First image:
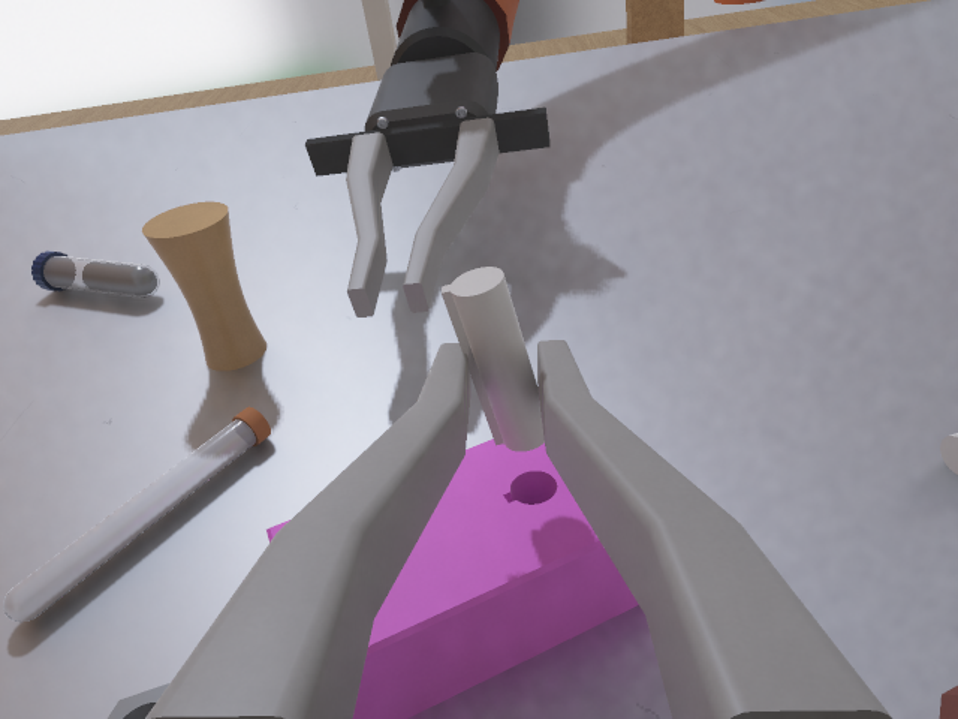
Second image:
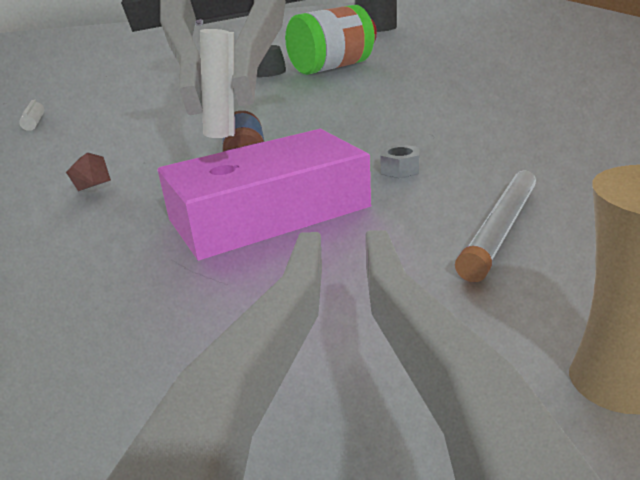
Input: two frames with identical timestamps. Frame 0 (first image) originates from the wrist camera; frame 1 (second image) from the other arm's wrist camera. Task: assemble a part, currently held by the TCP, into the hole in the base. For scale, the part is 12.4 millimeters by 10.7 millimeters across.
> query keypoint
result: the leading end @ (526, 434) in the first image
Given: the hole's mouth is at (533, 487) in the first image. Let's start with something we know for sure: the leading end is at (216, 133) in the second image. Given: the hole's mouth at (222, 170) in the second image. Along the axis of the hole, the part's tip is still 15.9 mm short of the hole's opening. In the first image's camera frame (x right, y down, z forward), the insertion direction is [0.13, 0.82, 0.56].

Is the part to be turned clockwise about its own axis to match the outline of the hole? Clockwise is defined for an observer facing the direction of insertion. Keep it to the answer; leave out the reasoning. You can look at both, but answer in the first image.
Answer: no

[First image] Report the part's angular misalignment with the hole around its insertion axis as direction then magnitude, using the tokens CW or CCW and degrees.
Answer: CW 25
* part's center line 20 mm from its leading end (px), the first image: (503, 362)
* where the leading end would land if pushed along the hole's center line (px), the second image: (222, 170)
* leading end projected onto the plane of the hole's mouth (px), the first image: (533, 487)
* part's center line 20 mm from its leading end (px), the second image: (215, 84)
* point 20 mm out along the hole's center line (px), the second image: (214, 123)

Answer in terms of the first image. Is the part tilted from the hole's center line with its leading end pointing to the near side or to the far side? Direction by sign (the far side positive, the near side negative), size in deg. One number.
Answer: -1

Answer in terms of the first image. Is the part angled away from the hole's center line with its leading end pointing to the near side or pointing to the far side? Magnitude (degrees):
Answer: 1° to the near side
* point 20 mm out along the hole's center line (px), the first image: (525, 420)

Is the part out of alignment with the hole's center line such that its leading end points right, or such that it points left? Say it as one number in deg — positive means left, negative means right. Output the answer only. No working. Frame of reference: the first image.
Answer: -8

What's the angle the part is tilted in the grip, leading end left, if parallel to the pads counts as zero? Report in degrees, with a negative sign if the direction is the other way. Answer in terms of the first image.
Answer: -14
